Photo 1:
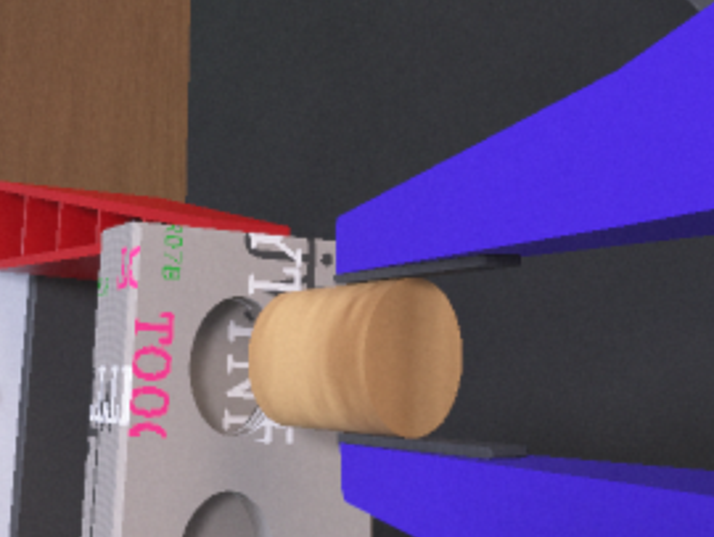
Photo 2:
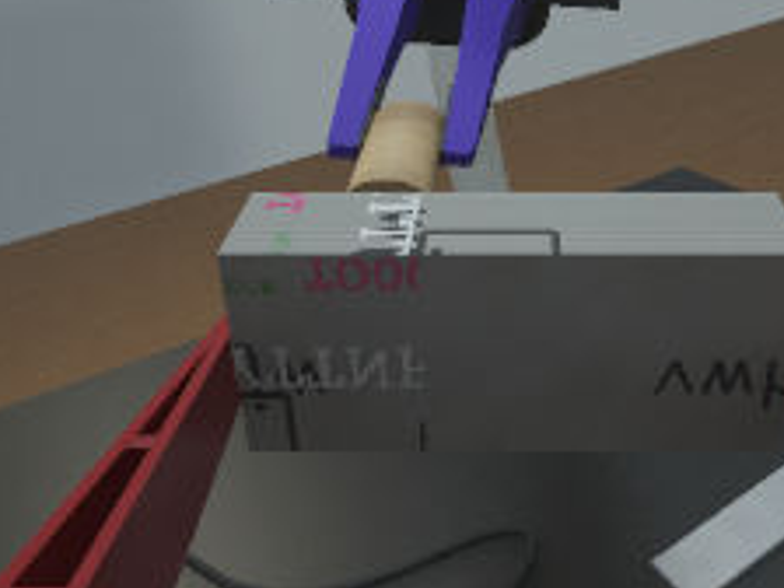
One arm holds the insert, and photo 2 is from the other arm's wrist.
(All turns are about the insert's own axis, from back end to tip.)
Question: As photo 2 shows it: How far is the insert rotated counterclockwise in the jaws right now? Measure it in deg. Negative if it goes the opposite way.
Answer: 4
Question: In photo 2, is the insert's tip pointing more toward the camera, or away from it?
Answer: toward
